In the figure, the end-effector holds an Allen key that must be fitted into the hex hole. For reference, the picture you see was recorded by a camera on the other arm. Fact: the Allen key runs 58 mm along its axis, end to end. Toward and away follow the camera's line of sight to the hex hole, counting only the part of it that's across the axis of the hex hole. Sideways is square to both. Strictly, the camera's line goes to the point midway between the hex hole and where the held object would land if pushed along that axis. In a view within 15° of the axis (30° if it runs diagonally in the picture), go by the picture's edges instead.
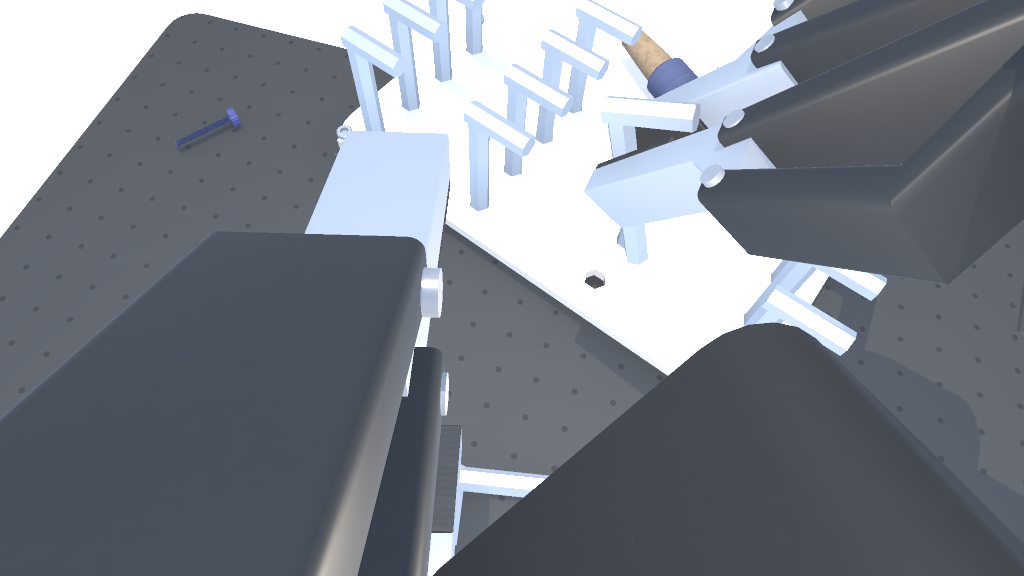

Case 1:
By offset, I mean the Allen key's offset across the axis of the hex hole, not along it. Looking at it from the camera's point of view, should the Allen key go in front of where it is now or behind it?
behind

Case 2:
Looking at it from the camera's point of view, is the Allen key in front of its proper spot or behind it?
front

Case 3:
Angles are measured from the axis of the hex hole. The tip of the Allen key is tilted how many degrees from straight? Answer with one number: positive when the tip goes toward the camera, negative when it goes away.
+7°

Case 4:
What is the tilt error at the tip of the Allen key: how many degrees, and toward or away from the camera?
7° toward the camera

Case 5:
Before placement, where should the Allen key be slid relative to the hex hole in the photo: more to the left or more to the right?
It should be slid more to the left.

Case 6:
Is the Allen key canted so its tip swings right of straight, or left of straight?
Right

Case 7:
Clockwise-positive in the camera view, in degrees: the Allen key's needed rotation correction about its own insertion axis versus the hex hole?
12°
